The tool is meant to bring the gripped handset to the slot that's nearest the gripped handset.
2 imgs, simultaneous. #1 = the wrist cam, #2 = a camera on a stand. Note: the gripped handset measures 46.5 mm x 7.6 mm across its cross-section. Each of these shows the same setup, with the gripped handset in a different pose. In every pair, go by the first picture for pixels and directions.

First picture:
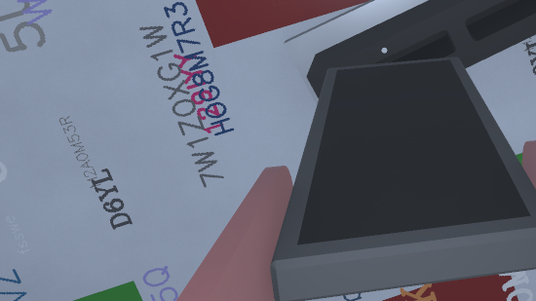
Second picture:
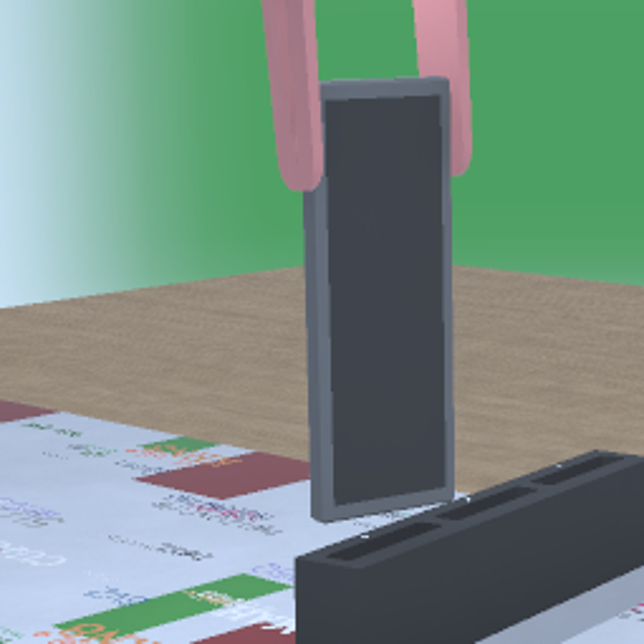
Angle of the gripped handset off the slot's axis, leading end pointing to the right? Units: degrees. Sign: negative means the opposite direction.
0
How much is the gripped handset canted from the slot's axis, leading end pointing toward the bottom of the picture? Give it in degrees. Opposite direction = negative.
0
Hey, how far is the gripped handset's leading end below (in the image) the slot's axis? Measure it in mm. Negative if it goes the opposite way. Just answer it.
-0.8
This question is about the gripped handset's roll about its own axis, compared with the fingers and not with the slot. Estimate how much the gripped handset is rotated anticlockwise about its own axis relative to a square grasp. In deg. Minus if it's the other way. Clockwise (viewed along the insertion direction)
0
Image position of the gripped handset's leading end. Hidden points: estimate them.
(394, 71)
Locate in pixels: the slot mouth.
(393, 67)

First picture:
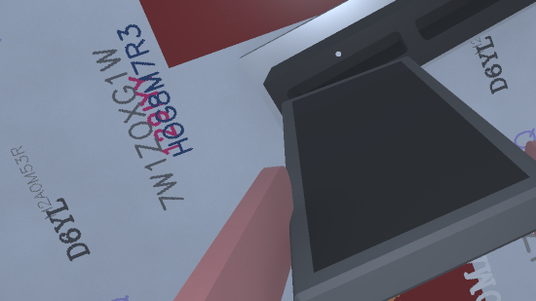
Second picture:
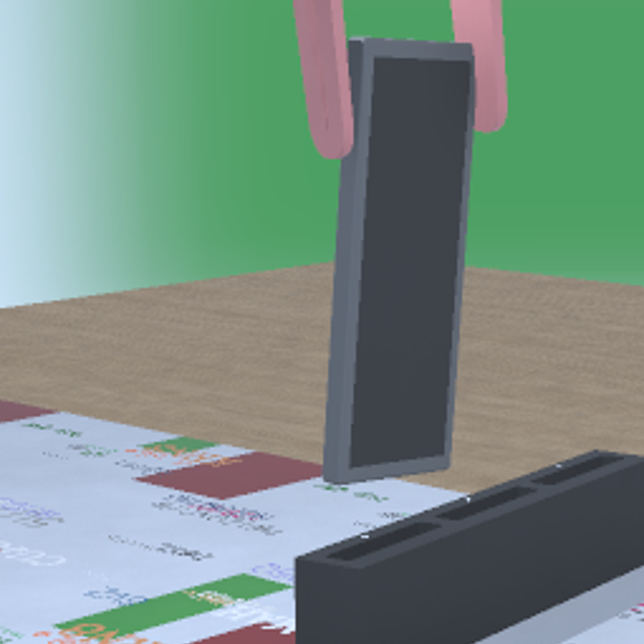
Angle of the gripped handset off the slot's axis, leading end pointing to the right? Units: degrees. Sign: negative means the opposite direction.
-5
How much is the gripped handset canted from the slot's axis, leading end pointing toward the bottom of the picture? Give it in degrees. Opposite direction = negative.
-1
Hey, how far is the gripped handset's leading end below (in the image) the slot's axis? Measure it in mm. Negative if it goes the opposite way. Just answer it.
+2.5
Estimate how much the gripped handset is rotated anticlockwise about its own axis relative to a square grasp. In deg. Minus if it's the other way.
+14
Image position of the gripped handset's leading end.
(349, 87)
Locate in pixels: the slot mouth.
(348, 70)

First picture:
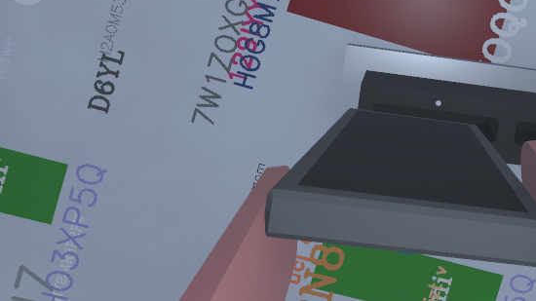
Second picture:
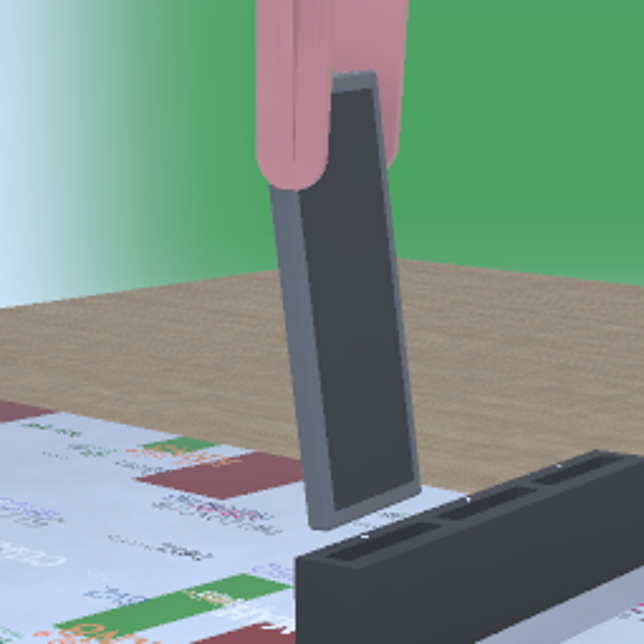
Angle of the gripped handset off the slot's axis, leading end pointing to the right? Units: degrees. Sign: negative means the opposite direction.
+1
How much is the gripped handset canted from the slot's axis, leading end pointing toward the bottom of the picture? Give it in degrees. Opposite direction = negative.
+5
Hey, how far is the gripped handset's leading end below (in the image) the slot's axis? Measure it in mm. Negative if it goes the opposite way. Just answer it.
-1.1
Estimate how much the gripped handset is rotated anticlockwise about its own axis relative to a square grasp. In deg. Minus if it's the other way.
-13
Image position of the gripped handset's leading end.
(411, 126)
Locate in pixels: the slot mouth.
(435, 122)

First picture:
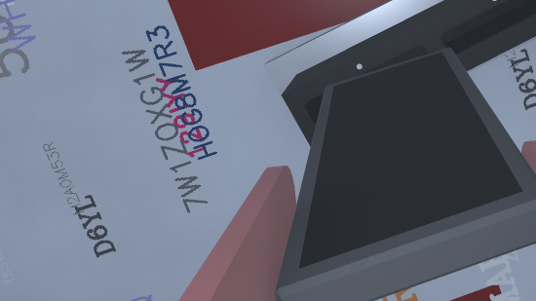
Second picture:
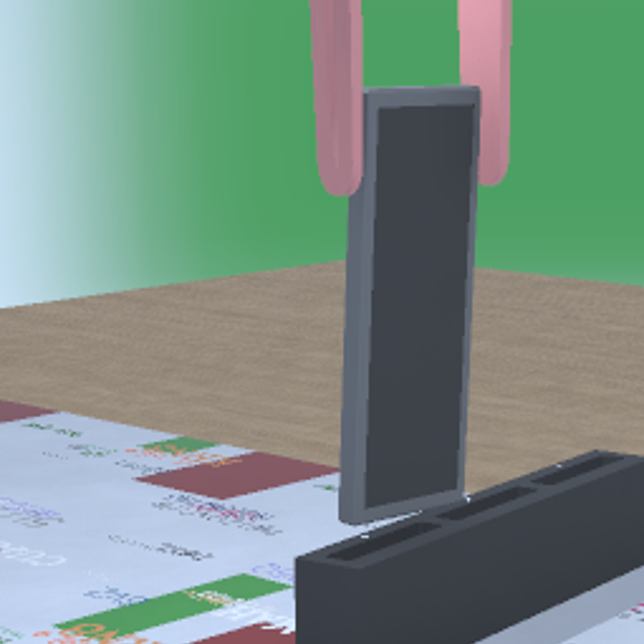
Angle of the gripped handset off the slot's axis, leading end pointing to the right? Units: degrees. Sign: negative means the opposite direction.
-2
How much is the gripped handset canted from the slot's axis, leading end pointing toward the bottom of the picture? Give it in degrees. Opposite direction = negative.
-2
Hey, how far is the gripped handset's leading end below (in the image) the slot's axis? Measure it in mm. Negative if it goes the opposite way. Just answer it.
-4.5
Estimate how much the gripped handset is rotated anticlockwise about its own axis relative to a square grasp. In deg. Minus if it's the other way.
+13
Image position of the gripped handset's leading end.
(391, 75)
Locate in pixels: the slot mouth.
(369, 84)

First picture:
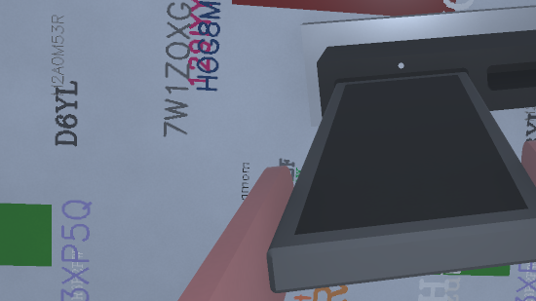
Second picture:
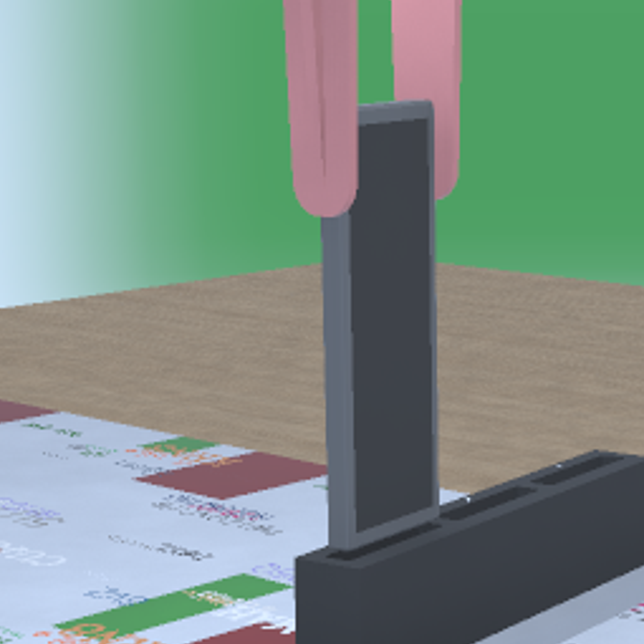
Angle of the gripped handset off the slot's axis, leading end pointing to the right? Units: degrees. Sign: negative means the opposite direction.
0
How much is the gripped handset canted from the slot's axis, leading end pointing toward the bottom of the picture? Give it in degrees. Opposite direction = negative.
0
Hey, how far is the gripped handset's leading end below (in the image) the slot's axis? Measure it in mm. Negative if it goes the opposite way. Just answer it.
0.0
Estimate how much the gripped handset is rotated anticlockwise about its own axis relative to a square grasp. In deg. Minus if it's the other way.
0
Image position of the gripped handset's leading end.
(402, 87)
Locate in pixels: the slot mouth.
(402, 86)
